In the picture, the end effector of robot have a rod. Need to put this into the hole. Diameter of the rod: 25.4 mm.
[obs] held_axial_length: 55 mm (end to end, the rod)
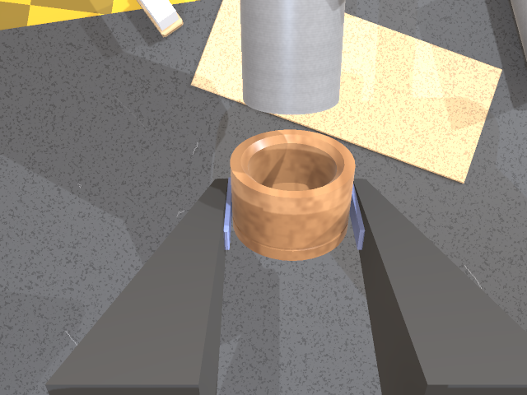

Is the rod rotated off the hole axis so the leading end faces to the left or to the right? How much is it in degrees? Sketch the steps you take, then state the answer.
Leading end at (290, 98)
20 mm back along its center line: (292, 19)
If it were straight, that would be at (293, 22)
The difference has a component of 1.5 px to the left
At about 4.11 px/mm, that's 1.5 / 4.11 = 0.4 mm
Its tail end leans asin(0.4 / 20) = 1° that way, so its leading end points to the right
Final answer: right, 1 deg
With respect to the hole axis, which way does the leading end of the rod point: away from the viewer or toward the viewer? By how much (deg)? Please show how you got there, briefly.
Leading end at (290, 98)
20 mm back along its center line: (292, 19)
If it were straight, that would be at (293, 22)
The difference has a component of 3.7 px away from the viewer
At about 1.36 px/mm, that's 3.7 / 1.36 = 2.7 mm
Its tail end leans asin(2.7 / 20) = 8° that way, so its leading end points toward the viewer
Final answer: toward, 8 deg
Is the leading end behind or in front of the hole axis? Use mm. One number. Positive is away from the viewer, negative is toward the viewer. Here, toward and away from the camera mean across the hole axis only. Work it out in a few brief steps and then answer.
Leading end at (290, 98), hole at (292, 160)
Gap along the axis ≈ 21.9 mm
Pushed straight in, it lands at (288, 167)
Its miss has a component of 6.9 px toward the viewer
Scale that way ≈ 1.88 px/mm
Offset = 6.9 / 1.88 = 3.7 mm
Final answer: -3.7
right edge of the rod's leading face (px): (339, 98)
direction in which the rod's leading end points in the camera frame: [0.01, 0.87, 0.48]
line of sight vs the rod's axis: 72 deg
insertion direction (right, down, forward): [0.00, 0.80, 0.60]
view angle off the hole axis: 57 deg
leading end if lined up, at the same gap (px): (295, 92)
